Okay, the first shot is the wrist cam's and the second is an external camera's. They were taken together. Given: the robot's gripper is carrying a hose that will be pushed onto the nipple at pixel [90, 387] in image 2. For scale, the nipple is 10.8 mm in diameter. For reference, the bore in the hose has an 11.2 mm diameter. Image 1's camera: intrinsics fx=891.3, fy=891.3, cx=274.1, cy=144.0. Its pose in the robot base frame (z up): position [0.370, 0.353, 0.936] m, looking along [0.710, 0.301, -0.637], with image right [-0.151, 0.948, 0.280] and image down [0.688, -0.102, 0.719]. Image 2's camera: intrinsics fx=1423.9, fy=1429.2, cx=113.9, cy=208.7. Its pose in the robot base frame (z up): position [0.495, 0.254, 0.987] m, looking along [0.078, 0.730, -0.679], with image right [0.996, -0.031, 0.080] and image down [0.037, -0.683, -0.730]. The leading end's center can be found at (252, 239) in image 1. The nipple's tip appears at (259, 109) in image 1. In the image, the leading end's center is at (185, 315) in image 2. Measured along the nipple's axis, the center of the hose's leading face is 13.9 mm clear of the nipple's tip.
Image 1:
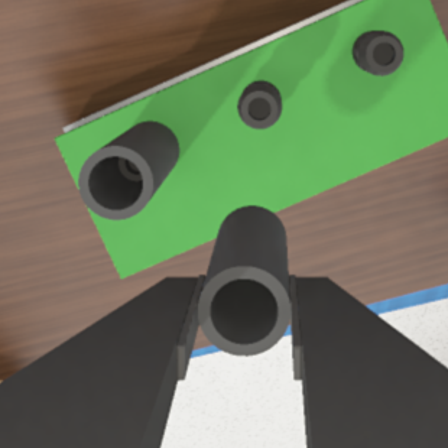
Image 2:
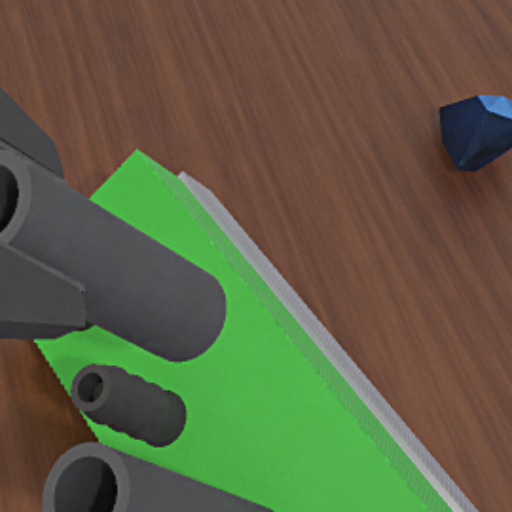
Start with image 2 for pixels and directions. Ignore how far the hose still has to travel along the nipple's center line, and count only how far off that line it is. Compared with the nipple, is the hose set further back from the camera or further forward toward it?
Further forward
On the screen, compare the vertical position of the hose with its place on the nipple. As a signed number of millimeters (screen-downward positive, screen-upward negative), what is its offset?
-17 mm
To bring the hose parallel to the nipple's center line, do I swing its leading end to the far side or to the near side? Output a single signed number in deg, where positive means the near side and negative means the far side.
0
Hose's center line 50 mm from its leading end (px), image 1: (244, 309)
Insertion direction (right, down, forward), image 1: [0.00, -0.13, 0.99]
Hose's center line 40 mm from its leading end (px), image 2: (35, 232)
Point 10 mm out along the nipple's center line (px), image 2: (57, 373)
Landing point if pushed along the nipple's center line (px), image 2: (228, 339)
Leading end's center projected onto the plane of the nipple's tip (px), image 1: (253, 225)
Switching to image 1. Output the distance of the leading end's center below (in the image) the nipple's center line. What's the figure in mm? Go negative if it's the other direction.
+28
